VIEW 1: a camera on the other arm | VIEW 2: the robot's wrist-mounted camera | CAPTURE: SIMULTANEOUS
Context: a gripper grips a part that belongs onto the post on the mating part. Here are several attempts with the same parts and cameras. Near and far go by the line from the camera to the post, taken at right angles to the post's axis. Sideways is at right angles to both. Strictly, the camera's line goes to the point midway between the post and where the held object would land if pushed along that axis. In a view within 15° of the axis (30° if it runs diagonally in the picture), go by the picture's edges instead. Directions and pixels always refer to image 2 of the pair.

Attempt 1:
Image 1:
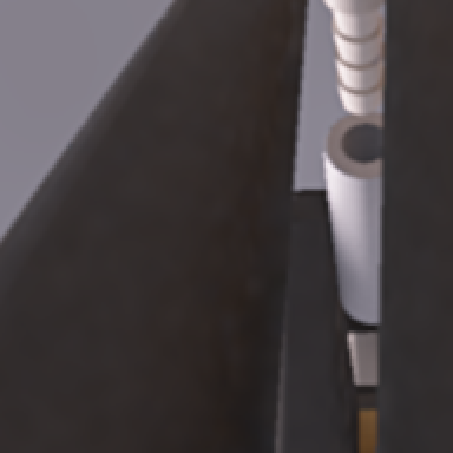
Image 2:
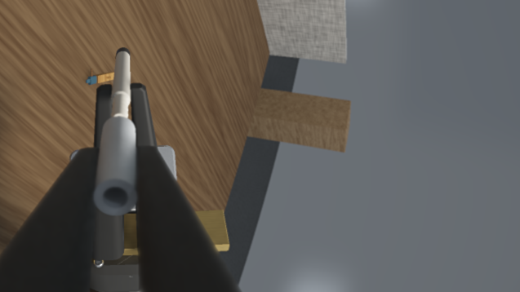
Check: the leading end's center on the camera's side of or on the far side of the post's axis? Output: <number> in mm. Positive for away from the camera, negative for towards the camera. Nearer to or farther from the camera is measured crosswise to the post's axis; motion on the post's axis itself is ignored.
0.0

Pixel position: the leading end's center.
(118, 130)

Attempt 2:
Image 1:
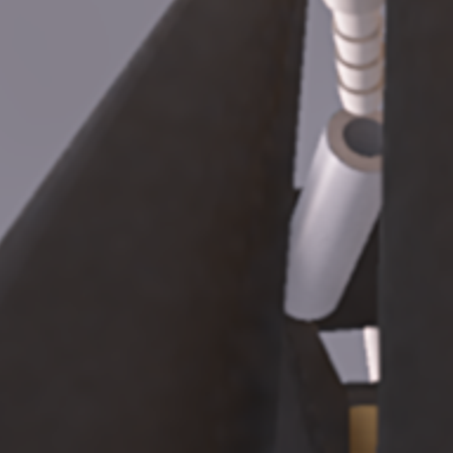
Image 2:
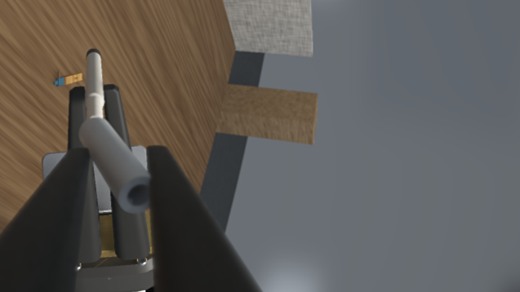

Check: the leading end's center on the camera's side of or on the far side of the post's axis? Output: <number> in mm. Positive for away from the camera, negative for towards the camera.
0.0

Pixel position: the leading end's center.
(94, 131)

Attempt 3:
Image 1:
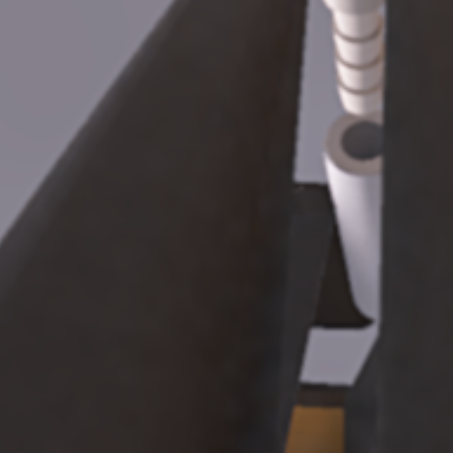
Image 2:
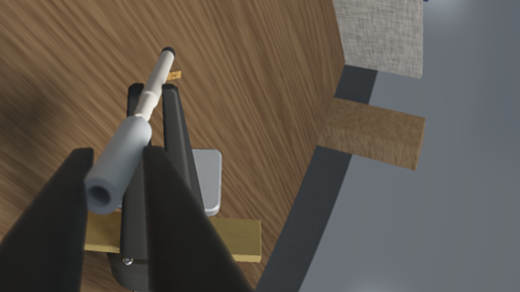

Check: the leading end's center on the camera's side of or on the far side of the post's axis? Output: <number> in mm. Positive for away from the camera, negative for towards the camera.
0.1

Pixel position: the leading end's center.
(135, 130)
